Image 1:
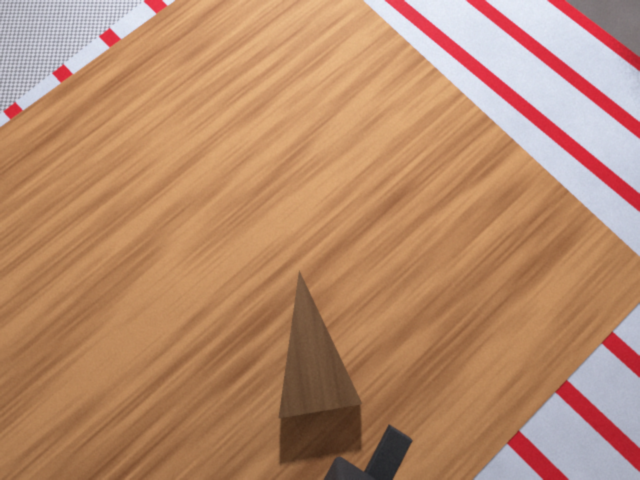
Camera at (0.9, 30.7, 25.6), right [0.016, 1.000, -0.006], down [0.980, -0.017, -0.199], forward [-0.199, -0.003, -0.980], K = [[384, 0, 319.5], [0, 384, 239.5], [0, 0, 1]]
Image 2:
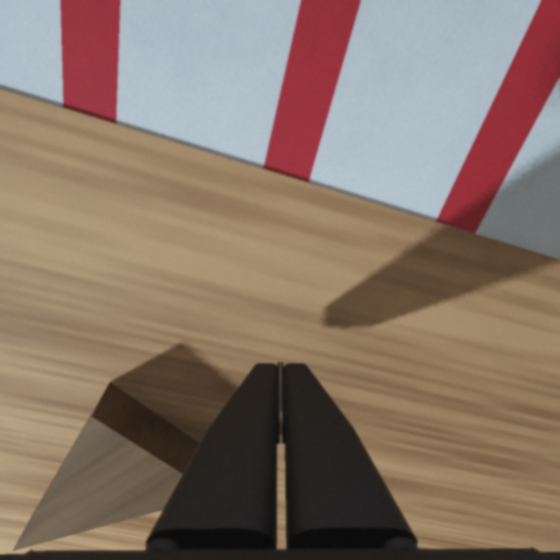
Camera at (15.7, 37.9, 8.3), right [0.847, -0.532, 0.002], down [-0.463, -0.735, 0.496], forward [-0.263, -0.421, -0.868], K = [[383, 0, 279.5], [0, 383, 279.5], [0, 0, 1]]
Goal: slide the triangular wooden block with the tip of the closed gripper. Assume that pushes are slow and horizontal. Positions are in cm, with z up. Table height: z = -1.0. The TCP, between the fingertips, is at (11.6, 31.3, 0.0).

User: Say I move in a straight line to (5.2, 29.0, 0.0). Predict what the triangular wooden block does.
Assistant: It slides, and turns clockwise by about 15° (seen from above).
